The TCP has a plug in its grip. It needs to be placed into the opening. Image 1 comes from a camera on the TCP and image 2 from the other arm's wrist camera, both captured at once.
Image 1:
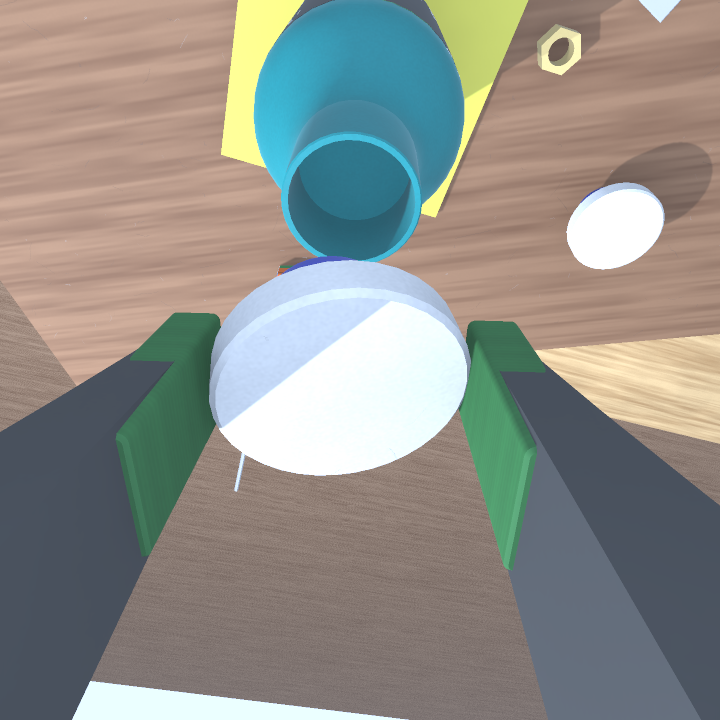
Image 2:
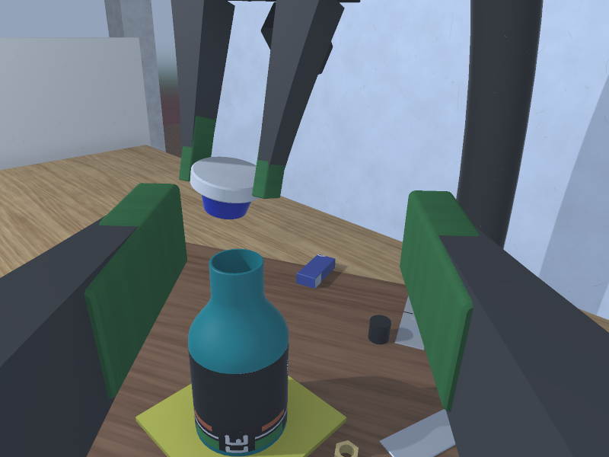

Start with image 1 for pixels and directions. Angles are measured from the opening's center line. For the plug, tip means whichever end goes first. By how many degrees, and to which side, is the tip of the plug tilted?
11° to the left
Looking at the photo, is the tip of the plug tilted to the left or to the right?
To the left.
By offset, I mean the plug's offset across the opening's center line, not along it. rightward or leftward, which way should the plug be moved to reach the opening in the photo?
rightward
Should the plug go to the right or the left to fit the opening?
It should go to the right.
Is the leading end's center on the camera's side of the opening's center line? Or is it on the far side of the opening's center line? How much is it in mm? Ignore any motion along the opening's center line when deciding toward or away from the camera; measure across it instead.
far side, 5 mm
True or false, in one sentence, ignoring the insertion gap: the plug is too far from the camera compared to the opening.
True, it is too far from the camera.
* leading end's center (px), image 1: (327, 312)
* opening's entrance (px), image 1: (351, 205)
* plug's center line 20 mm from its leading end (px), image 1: (341, 381)
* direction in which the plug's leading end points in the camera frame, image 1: [-0.16, -0.68, 0.72]
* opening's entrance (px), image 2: (236, 260)
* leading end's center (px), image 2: (225, 208)
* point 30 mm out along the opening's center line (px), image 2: (235, 218)
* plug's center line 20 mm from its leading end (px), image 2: (229, 178)
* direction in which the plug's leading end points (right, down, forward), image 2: [-0.20, 0.85, 0.50]
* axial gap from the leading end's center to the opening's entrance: 38 mm
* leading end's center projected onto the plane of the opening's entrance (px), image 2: (227, 262)
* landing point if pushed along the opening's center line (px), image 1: (338, 223)
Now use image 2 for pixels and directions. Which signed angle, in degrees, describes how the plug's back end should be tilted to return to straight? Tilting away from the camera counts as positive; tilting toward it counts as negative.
+7°
